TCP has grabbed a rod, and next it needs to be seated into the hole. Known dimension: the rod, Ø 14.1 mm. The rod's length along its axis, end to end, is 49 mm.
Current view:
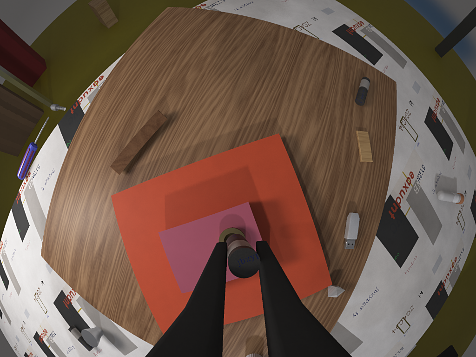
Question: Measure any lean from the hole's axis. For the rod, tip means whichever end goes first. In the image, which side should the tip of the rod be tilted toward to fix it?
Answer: Right
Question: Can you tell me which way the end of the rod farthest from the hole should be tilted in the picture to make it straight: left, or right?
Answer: Left
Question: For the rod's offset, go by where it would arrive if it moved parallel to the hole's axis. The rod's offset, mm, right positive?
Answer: 4.3 mm
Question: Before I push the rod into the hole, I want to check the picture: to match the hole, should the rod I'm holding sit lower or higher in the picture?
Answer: lower
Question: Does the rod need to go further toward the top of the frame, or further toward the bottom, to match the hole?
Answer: Further toward the bottom
